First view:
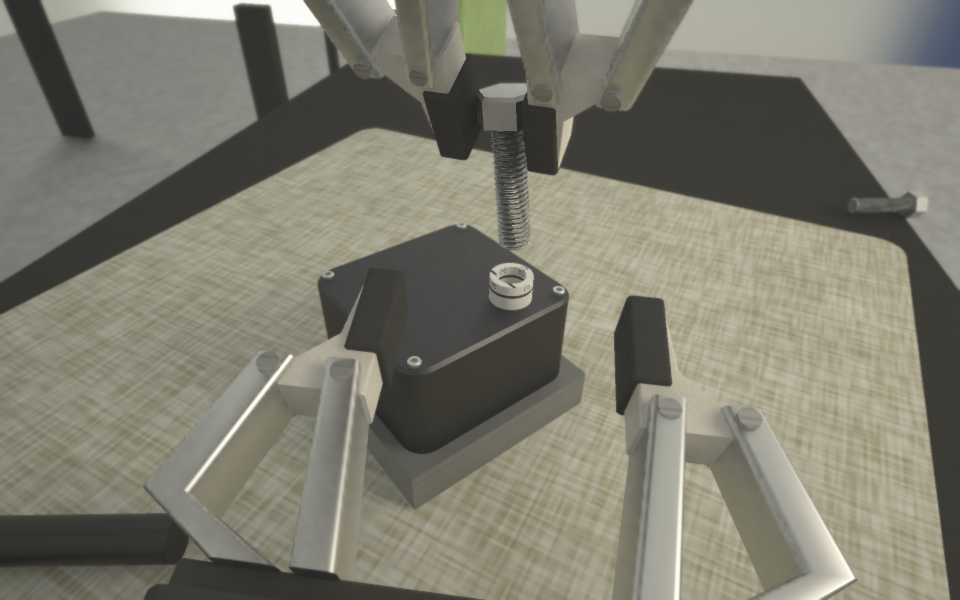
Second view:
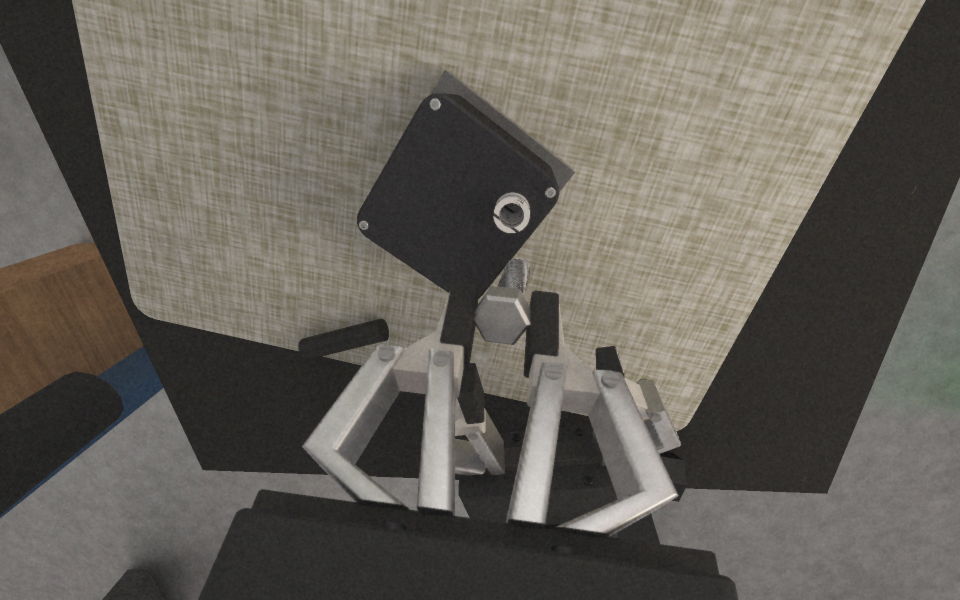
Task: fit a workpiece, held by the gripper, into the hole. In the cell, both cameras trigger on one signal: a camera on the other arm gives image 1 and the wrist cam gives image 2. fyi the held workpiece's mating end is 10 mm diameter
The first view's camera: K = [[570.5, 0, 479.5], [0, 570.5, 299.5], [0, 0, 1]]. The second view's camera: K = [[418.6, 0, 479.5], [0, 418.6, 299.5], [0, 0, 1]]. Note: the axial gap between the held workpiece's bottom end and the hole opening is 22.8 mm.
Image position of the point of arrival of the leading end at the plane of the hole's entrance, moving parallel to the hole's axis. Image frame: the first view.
(511, 302)

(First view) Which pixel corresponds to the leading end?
(514, 243)

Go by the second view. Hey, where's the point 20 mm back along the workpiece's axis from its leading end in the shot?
(511, 288)

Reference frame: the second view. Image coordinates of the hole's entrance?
(511, 215)

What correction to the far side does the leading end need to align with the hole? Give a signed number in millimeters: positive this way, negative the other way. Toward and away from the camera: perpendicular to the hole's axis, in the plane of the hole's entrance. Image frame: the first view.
+15.9

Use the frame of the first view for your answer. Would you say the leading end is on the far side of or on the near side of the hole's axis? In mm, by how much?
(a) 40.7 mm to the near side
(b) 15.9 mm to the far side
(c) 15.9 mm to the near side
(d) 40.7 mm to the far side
c

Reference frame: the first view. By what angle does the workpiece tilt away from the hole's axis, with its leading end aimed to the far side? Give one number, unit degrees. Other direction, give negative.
-2.4

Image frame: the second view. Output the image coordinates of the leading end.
(518, 269)

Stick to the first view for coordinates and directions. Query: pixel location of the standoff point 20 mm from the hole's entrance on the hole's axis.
(514, 225)

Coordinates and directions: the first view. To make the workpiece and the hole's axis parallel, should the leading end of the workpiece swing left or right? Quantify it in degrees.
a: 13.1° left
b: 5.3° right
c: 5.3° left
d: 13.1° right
c

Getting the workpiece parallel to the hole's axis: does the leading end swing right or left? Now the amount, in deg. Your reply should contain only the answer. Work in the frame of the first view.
5.3° left

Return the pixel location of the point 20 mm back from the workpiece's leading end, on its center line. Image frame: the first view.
(511, 182)

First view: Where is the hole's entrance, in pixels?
(511, 275)

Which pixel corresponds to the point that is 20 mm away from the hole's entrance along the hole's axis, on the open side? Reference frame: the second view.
(509, 228)

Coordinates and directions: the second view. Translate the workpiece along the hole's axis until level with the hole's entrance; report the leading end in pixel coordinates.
(518, 250)

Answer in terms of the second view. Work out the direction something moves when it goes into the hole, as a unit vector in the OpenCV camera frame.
[0.10, -0.43, 0.90]

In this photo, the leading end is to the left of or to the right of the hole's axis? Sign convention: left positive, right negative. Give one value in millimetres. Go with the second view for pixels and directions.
-4.3
